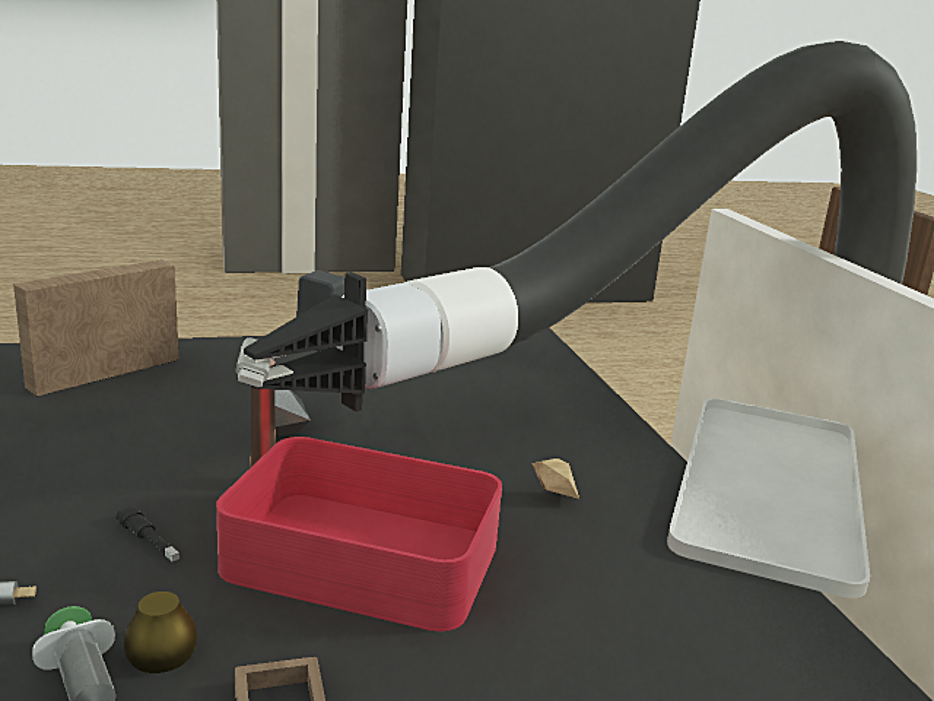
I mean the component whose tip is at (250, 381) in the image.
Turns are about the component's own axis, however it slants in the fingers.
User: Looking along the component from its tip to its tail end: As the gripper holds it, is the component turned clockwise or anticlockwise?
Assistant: clockwise
